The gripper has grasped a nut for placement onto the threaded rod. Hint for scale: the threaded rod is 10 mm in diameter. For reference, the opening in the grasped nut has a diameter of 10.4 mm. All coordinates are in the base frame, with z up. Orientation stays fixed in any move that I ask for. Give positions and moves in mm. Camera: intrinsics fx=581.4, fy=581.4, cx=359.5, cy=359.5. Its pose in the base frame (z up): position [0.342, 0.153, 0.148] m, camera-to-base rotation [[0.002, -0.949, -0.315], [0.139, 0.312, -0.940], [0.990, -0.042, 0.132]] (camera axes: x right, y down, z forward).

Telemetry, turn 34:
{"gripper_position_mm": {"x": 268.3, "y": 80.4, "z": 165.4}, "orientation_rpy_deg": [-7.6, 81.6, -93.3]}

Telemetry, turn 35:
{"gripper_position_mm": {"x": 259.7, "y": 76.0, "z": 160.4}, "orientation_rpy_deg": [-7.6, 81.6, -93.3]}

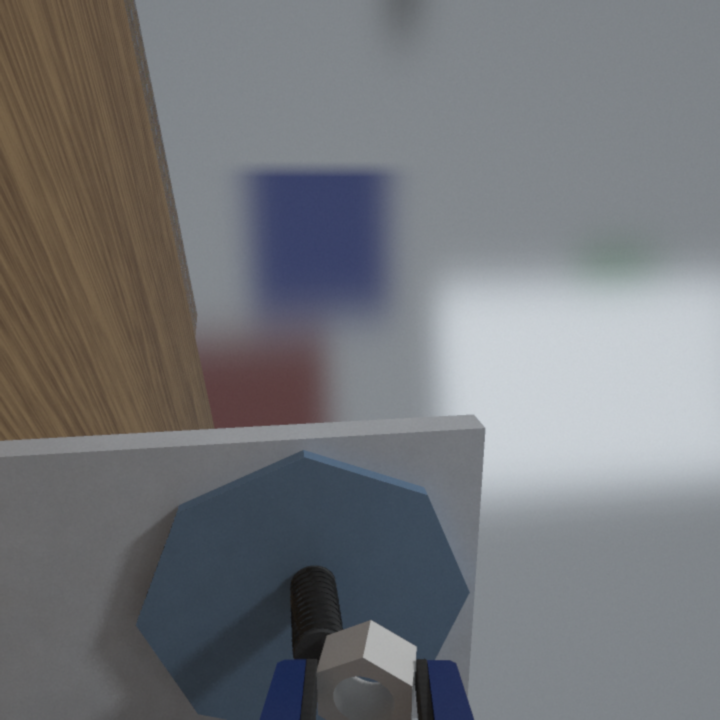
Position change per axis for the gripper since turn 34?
{"x": -8.6, "y": -4.4, "z": -5.0}
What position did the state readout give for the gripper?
{"x": 259.7, "y": 76.0, "z": 160.4}
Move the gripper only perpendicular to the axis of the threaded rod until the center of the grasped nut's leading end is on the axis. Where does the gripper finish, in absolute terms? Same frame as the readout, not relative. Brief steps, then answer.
Now at {"x": 259.7, "y": 76.0, "z": 160.4}
Move by {"x": 0.4, "y": 0.0, "z": -9.2}
x: 259.7 + 0.4 = 260.1
y: 76.0 + 0.0 = 76.0
z: 160.4 - 9.2 = 151.2
=> {"x": 260.1, "y": 76.0, "z": 151.2}
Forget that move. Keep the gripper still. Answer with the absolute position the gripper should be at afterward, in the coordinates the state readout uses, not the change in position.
{"x": 259.7, "y": 76.0, "z": 160.4}
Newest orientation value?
[-7.6, 81.6, -93.3]
